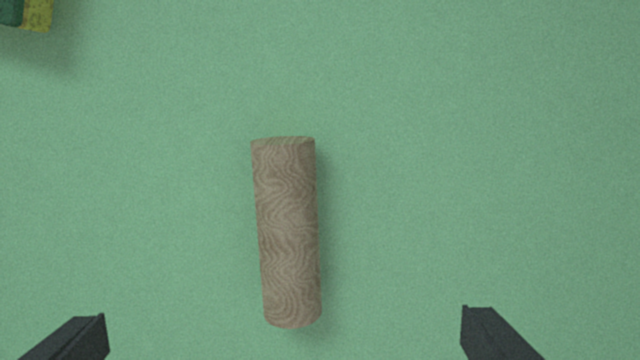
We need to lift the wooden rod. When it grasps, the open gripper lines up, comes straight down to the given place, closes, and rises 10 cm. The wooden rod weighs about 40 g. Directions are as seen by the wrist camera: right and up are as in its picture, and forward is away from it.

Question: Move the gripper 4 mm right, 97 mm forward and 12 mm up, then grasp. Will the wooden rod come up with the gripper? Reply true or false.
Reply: true

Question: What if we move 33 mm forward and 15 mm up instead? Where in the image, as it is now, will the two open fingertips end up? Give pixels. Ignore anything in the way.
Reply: (158, 251) and (426, 246)
